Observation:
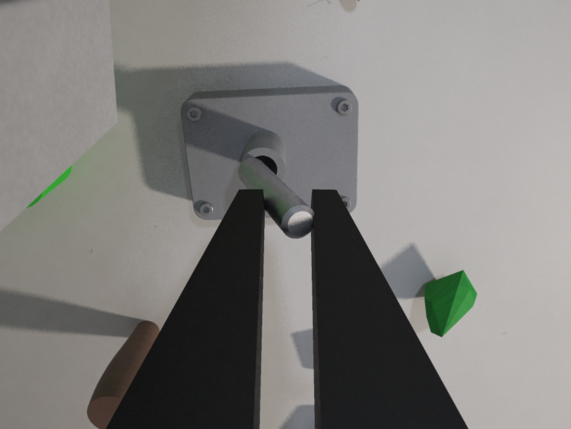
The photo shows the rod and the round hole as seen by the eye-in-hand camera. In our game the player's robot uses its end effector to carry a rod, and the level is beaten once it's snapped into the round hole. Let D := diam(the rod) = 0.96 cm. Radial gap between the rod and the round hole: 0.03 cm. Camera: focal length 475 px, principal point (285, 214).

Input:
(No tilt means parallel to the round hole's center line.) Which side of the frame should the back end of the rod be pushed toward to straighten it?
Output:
Left
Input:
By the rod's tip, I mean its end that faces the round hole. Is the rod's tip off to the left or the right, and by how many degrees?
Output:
The left, 19.9°
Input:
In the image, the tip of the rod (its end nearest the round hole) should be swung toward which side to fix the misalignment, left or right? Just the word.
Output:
right
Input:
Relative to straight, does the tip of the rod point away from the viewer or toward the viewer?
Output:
away
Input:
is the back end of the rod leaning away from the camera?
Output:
no
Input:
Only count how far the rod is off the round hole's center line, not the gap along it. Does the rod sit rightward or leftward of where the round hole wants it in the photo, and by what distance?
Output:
Leftward, 4.0 mm
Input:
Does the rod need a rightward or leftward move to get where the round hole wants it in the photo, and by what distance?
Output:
Rightward, 4.0 mm
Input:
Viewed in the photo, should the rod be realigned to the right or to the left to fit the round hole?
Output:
Right
